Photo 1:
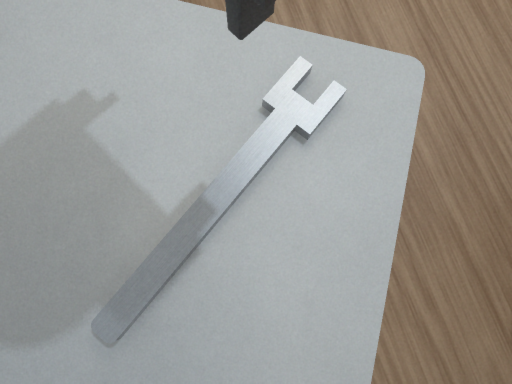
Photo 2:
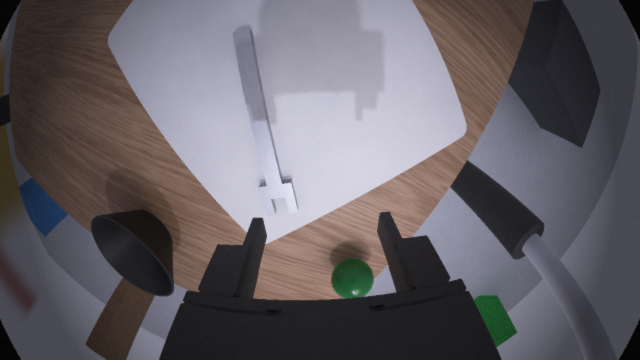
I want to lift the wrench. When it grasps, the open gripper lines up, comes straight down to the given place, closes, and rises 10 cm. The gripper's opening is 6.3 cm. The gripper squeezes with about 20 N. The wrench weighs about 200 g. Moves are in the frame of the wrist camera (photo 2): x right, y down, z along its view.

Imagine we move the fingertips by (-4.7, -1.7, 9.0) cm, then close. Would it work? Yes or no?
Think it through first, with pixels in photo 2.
Open fingertips: (242, 188) and (304, 186)
Their height above the table: 0.3 cm
Way in: clear.
The fingers overlap it by 0.6 cm from their tips.
Width at the pads: 3.2 cm
Once gripped, the pads press on it head-on.
Weight: about 200 g
Center of mass: (263, 137), 5.0 cm horizontally from the middle of where it's gripped
The pads can hold that.
Answer: Yes
